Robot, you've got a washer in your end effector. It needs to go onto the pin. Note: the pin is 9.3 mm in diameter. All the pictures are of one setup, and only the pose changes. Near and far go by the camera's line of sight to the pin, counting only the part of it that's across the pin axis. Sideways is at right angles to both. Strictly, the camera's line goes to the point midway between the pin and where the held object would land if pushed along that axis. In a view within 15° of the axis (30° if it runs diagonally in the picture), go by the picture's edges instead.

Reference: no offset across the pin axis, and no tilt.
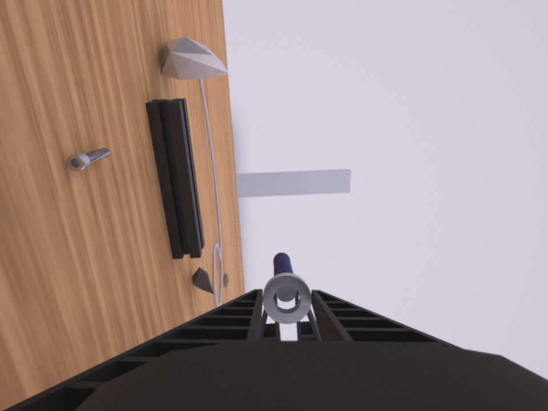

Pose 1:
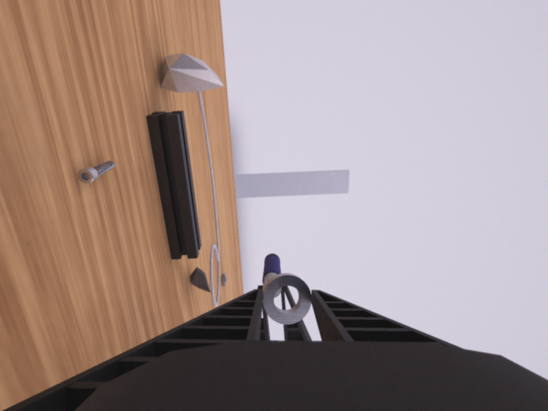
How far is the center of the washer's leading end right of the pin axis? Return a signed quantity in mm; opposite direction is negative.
5.7

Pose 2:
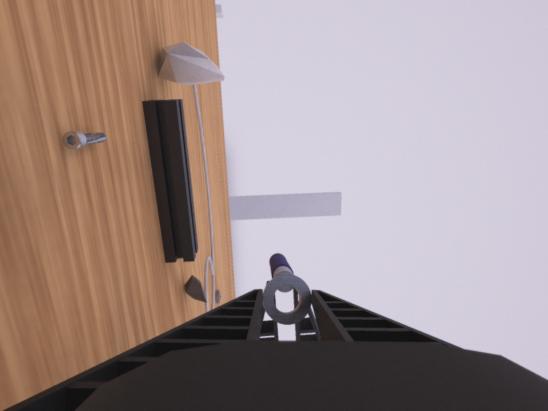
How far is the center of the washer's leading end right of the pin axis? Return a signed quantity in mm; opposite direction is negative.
0.2

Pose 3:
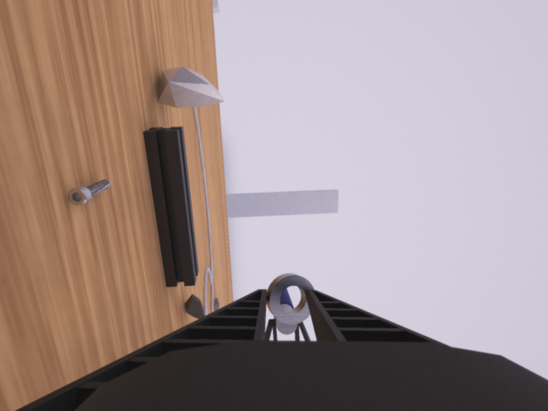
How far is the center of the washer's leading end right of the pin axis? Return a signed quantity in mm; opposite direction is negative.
3.9

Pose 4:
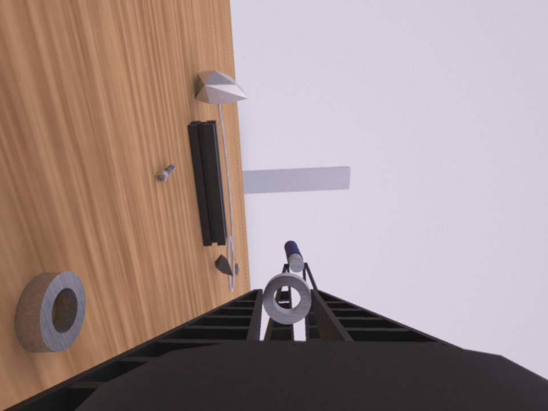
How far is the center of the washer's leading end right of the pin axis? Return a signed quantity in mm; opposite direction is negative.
-8.9

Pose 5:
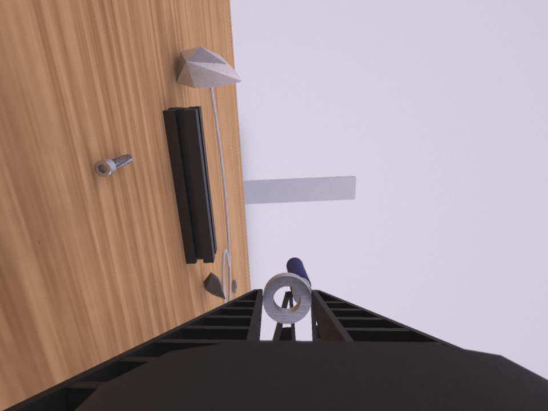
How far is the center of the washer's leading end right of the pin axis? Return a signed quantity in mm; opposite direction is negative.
-7.6

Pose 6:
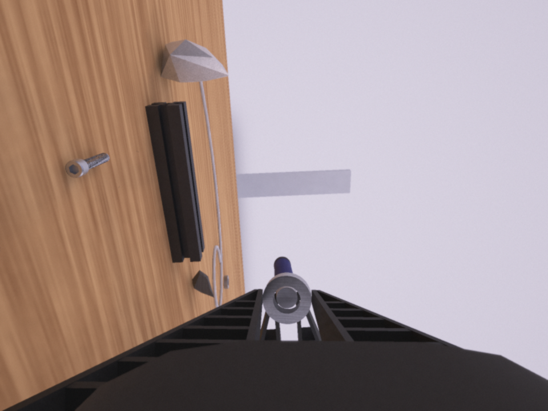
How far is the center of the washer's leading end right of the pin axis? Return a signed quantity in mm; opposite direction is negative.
0.4

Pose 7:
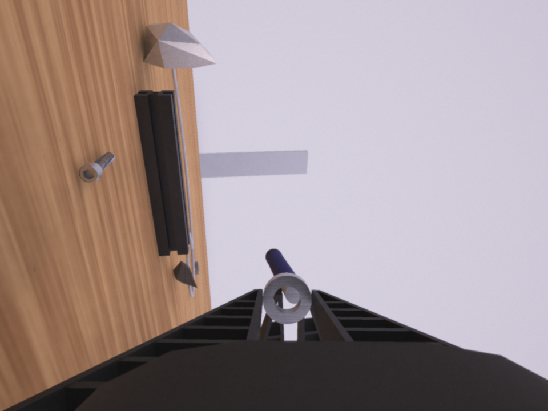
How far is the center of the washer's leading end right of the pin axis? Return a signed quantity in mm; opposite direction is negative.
-3.7
